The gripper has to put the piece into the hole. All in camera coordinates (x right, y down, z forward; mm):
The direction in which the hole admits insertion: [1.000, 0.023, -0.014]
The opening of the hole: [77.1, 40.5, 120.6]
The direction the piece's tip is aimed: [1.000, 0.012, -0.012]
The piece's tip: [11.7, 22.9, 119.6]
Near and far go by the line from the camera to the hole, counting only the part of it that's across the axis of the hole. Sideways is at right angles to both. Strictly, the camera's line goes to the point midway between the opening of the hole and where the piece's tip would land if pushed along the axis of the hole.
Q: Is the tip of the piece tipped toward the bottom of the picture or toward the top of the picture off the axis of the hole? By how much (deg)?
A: Up, 1 degree

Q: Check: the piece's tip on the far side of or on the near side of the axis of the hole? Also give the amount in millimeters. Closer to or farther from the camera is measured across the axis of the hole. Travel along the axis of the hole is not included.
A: Near side, 5.9 mm

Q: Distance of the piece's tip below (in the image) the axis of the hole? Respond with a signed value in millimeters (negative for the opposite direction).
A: -15.1
